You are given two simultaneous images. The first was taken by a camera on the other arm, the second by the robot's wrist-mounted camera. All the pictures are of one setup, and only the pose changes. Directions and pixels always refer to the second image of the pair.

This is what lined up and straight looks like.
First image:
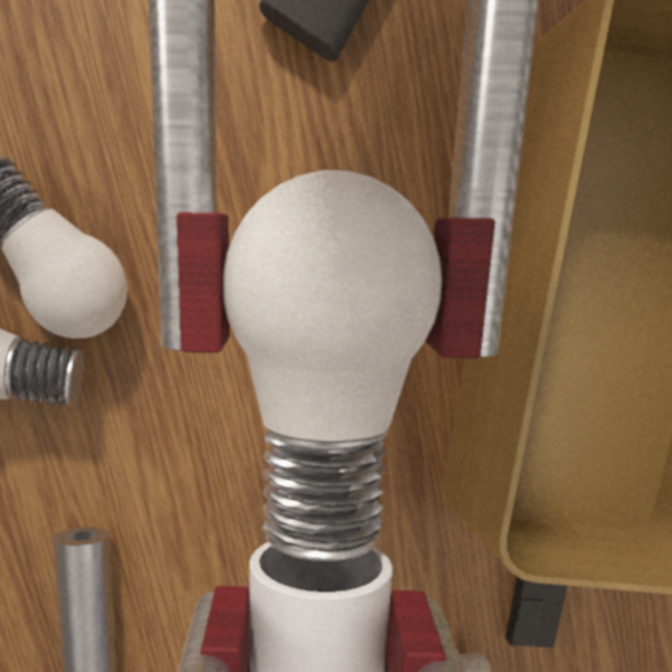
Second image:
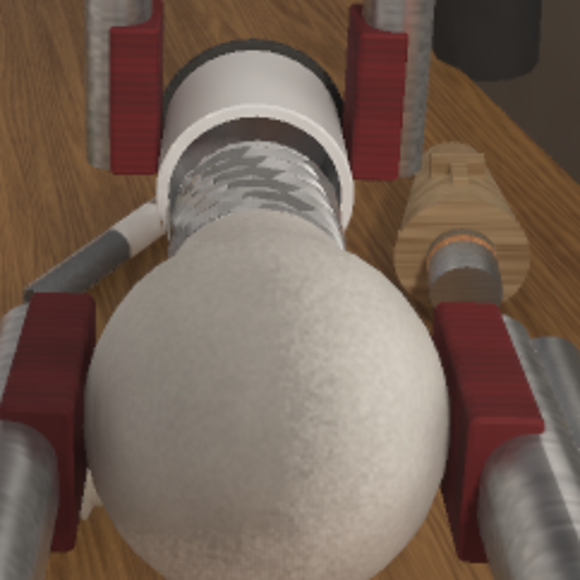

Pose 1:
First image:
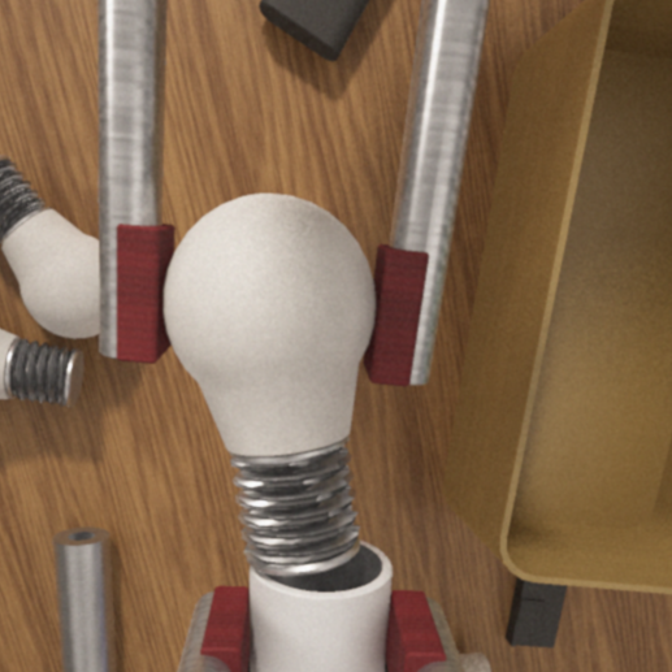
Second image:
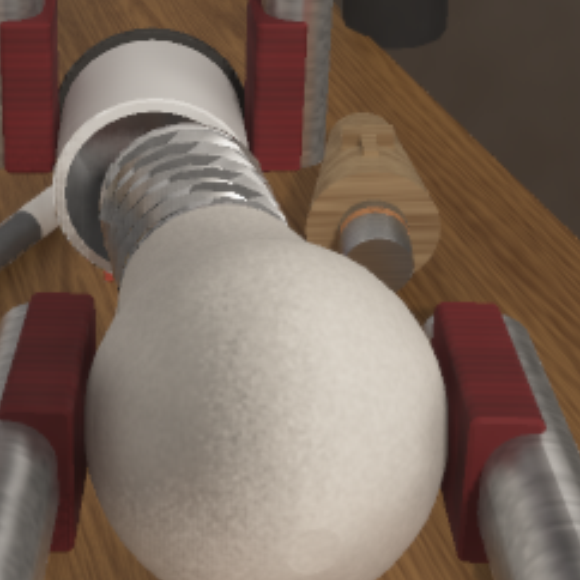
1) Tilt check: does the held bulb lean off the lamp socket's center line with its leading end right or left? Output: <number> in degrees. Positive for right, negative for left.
-8

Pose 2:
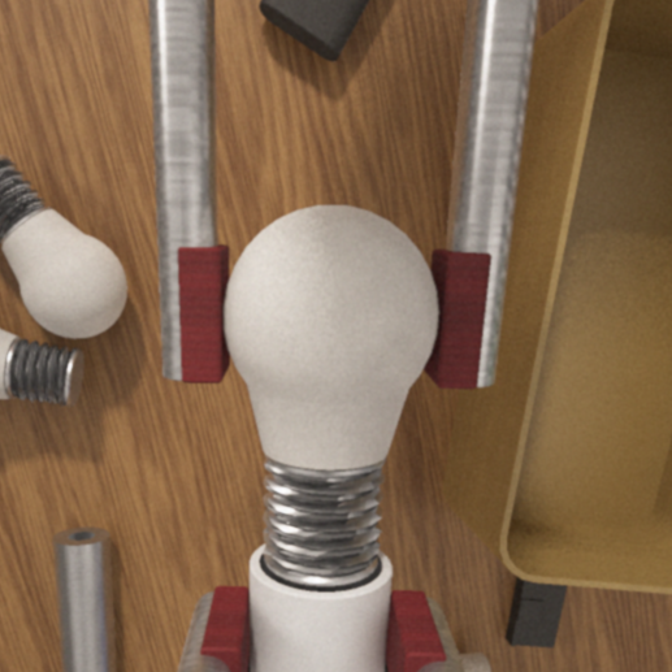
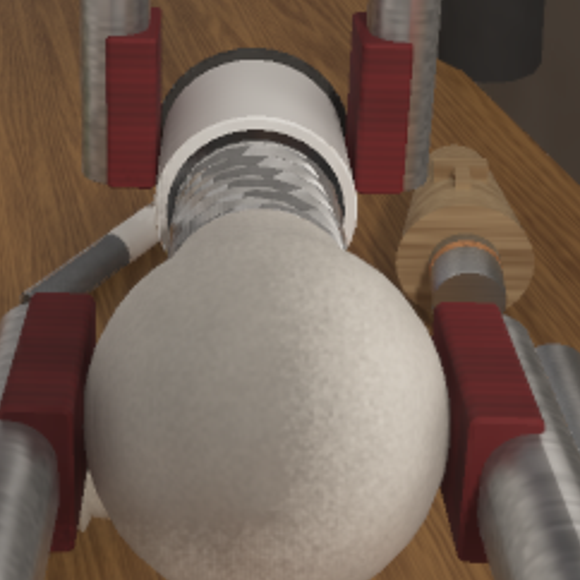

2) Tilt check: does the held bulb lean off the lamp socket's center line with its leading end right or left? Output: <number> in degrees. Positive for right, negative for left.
0

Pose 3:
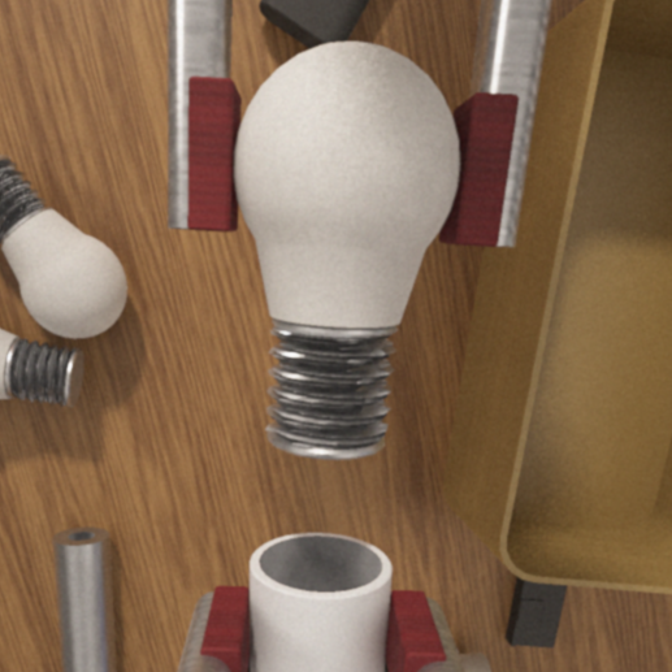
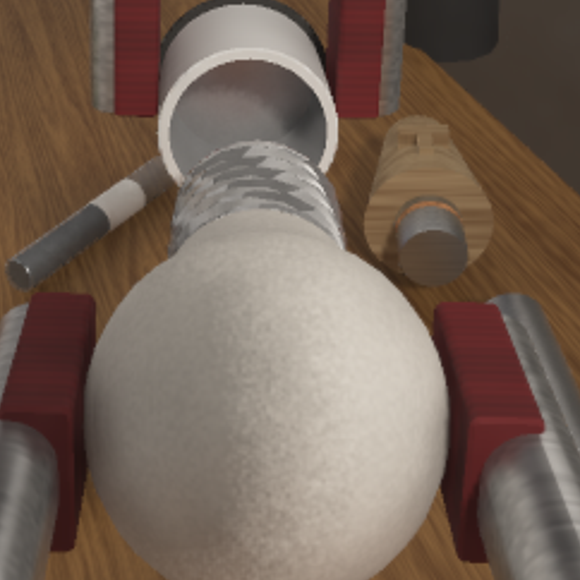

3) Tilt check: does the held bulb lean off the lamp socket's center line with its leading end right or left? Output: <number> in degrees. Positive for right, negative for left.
2

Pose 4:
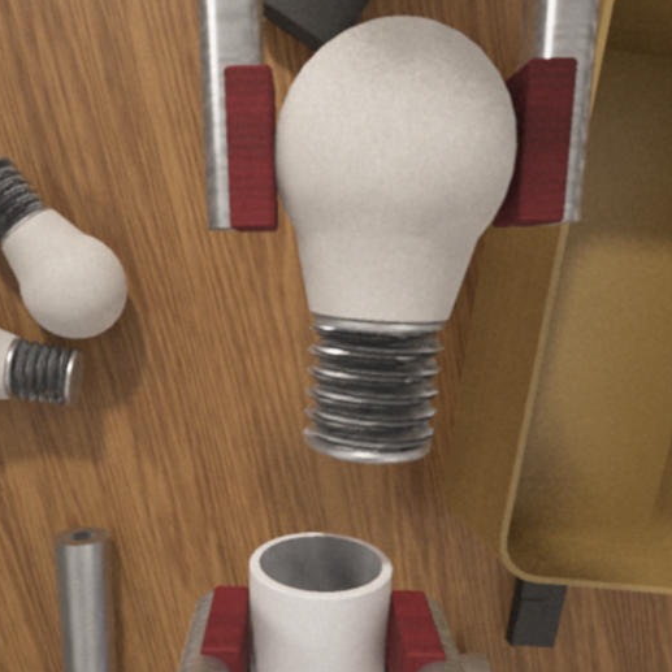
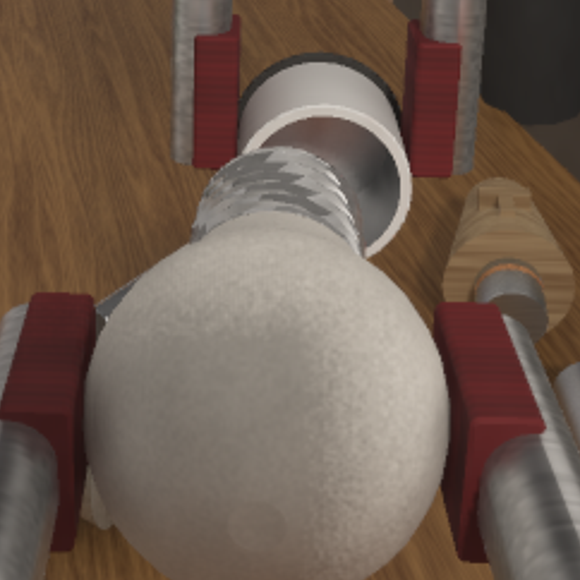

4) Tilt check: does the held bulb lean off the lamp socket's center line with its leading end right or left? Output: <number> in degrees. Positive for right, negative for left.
2

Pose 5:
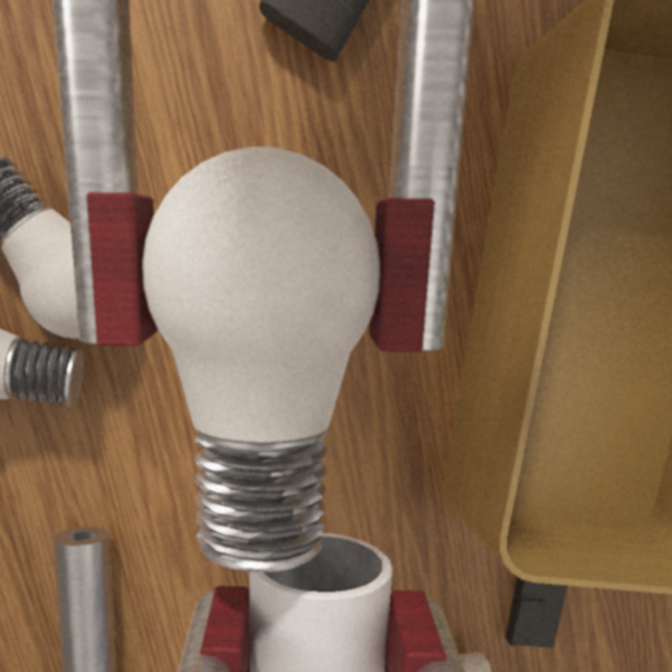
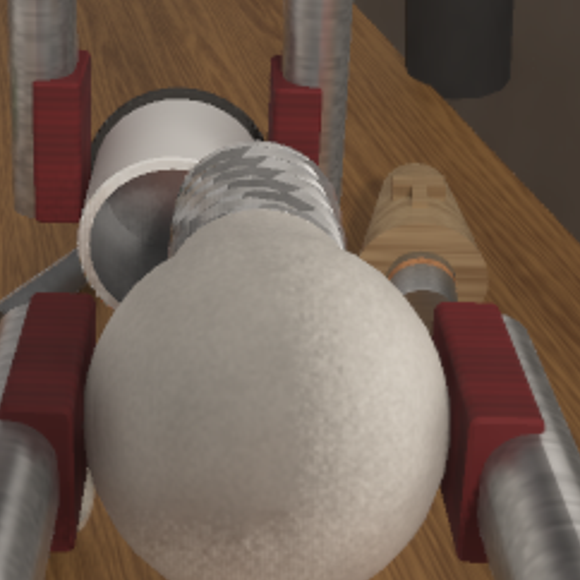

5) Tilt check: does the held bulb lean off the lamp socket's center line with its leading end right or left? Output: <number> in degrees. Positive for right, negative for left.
0
